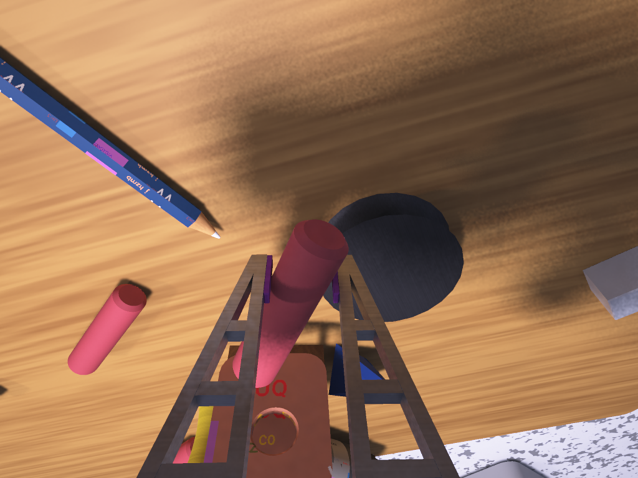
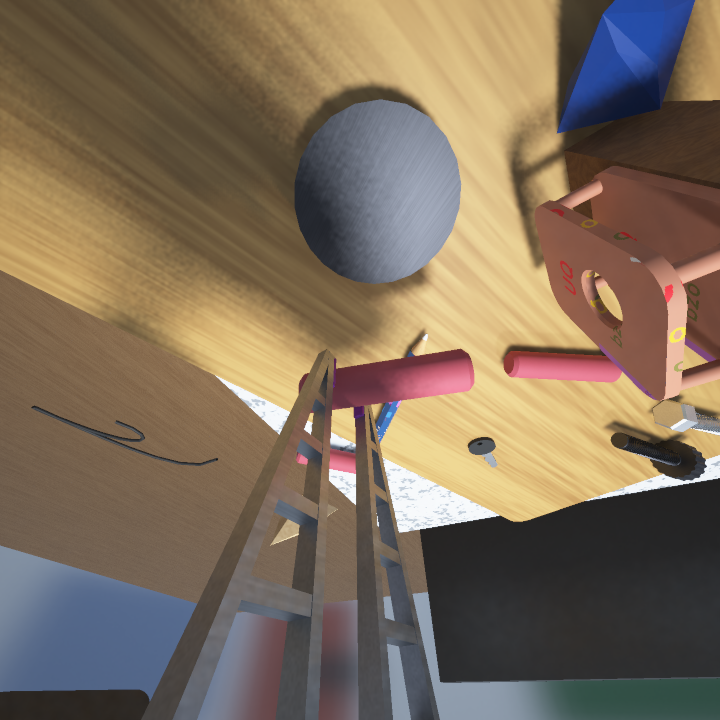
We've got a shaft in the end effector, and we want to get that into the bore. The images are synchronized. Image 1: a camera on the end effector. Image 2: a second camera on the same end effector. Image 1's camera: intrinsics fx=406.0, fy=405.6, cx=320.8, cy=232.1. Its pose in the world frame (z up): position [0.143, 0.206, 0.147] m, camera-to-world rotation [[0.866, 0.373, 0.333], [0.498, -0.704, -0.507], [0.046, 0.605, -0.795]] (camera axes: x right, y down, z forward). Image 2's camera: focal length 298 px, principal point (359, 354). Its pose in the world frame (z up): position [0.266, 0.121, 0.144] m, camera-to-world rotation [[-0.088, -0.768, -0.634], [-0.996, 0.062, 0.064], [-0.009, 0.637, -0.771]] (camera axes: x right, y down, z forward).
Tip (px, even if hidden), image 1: (253, 369)
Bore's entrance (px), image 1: (274, 430)
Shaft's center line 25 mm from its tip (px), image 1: (276, 326)
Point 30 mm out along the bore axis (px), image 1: (272, 390)
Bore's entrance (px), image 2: (600, 299)
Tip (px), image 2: (469, 368)
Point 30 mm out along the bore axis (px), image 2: (502, 340)
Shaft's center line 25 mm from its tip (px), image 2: (403, 378)
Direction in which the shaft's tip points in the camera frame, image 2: [0.98, -0.16, -0.14]
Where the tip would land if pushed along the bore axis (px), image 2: (603, 316)
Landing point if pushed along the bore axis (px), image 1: (258, 431)
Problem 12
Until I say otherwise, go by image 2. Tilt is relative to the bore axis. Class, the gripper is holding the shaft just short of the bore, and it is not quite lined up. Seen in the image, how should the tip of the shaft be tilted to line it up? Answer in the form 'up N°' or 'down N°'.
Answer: up 13.7°
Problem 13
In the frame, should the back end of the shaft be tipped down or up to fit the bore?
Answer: down
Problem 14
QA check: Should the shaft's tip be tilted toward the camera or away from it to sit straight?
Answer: The tip should be tilted 14.2° toward the camera.
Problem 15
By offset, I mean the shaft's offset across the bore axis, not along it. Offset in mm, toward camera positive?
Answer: -4 mm
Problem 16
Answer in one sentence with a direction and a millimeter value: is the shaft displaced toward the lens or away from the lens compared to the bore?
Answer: It is displaced 4 mm away from the lens.
